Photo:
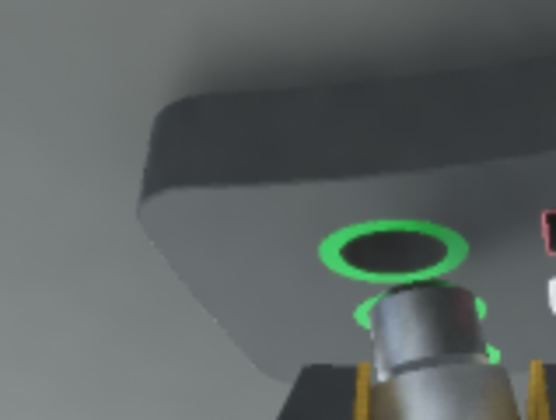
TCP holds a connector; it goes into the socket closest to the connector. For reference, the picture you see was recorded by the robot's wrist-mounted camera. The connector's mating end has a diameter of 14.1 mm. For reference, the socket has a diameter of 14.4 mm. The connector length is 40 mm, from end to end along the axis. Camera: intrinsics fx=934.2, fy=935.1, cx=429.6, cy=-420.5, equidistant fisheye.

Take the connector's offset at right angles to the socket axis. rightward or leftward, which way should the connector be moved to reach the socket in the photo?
leftward
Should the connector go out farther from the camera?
No
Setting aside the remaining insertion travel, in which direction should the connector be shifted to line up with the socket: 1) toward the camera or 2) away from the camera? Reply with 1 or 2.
1
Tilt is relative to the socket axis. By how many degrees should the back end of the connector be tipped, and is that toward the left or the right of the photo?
7°, toward the left.
